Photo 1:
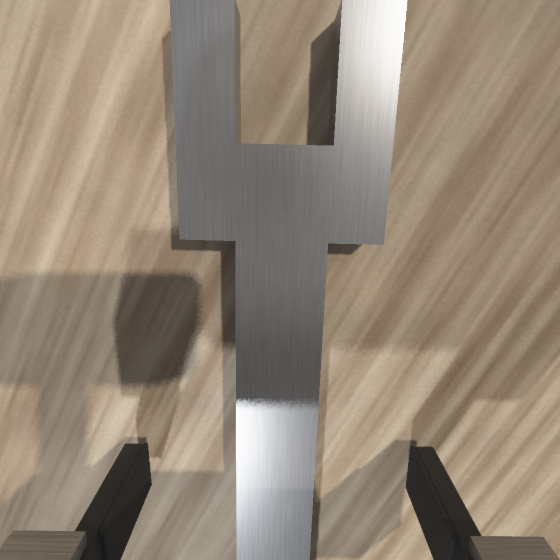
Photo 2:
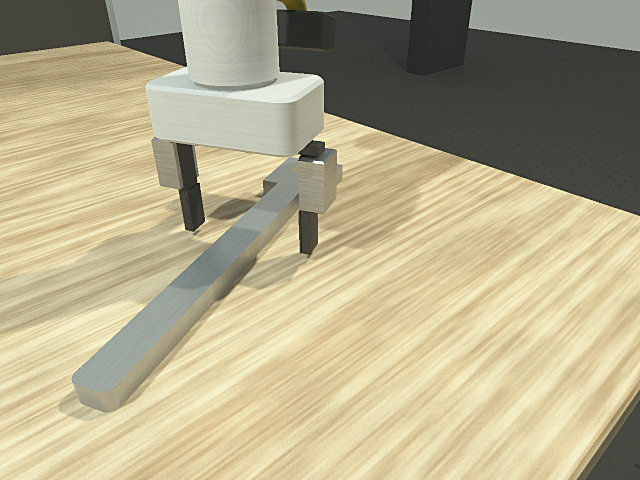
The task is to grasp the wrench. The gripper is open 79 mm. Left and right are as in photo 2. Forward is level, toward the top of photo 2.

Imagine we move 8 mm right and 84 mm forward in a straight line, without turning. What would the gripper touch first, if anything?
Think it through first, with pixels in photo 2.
Path of the gripper's tip: [250, 236] to [272, 183]
Height above the table: 6 mm to 6 mm
After 65 mm, a finger hits the wrench at [320, 197].
Answer: The wrench
